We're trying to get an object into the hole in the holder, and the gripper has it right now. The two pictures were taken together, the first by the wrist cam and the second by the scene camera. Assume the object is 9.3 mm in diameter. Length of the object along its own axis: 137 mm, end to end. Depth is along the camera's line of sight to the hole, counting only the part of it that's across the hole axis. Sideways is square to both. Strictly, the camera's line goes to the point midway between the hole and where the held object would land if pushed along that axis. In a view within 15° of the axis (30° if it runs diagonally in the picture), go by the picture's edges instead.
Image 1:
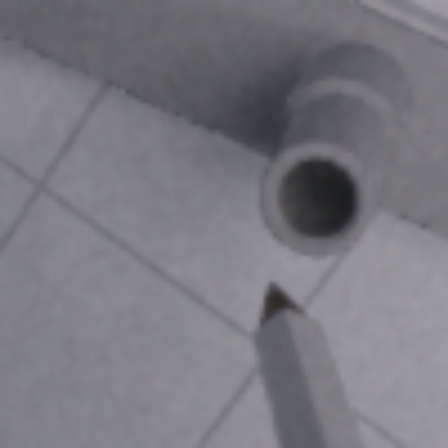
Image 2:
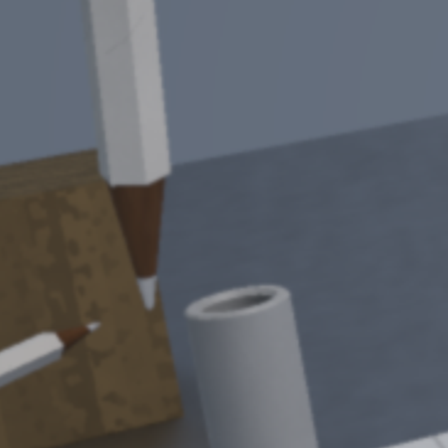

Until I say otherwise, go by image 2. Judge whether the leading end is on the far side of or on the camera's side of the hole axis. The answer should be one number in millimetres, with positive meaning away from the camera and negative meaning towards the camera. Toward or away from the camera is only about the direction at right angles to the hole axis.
-2.0
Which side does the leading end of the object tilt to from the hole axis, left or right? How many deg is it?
5 degrees left
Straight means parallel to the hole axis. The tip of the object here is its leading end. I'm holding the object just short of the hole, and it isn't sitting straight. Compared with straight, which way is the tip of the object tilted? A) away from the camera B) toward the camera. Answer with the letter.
A
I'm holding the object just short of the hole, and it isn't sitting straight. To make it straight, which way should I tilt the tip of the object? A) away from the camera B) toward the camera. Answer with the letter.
B
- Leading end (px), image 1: (271, 284)
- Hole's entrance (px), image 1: (316, 200)
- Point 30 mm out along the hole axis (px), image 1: (291, 265)
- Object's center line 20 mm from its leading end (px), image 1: (289, 343)
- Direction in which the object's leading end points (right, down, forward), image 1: [-0.17, -0.52, 0.84]
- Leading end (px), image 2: (149, 307)
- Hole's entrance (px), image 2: (236, 300)
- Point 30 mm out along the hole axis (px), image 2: (198, 96)
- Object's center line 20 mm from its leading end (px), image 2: (135, 176)
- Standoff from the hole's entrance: 2.0 mm
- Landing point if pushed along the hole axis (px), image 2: (152, 321)
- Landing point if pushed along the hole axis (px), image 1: (273, 280)
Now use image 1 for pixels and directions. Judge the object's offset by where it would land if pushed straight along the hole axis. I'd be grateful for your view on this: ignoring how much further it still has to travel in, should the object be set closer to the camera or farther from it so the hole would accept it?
closer
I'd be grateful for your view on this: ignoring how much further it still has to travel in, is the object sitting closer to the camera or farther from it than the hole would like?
farther
